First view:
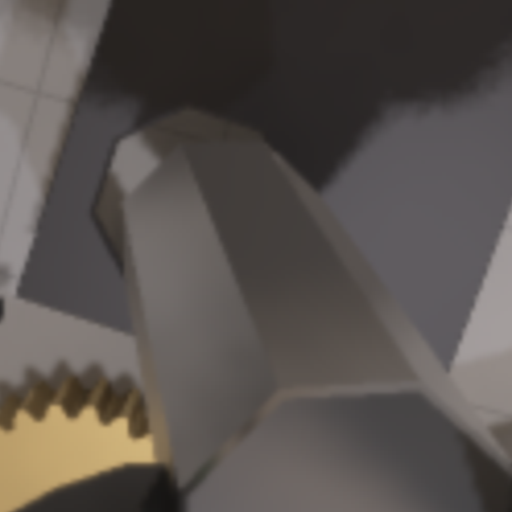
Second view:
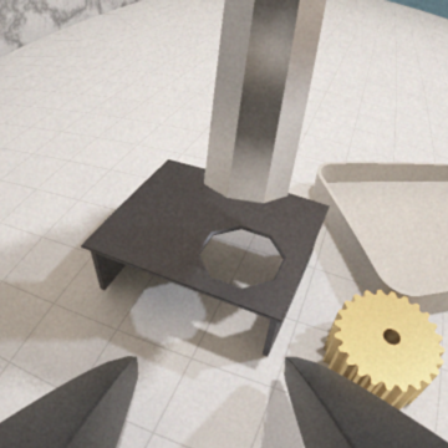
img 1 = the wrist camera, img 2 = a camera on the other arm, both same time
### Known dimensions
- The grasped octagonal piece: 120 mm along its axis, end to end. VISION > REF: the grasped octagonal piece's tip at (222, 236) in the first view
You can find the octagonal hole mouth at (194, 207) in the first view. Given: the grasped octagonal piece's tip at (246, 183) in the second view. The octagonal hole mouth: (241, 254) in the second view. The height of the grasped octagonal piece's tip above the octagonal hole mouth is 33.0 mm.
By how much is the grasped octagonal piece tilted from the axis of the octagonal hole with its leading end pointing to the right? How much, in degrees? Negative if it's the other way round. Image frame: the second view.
-3

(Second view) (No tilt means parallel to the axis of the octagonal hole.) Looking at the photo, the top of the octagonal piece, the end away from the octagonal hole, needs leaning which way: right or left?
left

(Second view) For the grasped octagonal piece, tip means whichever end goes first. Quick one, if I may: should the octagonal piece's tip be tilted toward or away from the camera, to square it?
Away

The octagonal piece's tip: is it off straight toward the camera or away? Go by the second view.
Toward, by 10°.

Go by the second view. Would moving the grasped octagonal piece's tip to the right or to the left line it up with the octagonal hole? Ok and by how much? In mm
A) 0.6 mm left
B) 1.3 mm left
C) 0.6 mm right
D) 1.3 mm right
D

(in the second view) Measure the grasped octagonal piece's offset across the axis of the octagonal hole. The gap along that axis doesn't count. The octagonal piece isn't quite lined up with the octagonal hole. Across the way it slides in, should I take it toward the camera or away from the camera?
toward

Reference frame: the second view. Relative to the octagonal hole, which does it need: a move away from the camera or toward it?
toward
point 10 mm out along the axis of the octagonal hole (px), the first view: (189, 217)
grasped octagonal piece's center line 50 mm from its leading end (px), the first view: (259, 326)
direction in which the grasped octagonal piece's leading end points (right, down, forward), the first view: [-0.18, -0.23, 0.96]
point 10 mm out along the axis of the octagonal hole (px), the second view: (243, 238)
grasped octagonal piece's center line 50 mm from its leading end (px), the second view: (265, 62)
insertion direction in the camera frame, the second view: [-0.03, 0.65, 0.76]
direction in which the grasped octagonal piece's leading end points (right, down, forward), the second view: [-0.11, 0.76, 0.64]
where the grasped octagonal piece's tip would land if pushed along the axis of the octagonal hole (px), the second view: (240, 242)
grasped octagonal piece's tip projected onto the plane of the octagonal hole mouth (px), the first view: (234, 201)

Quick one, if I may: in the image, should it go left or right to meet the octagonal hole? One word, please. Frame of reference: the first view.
left

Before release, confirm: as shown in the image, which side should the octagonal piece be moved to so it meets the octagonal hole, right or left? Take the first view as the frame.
Left
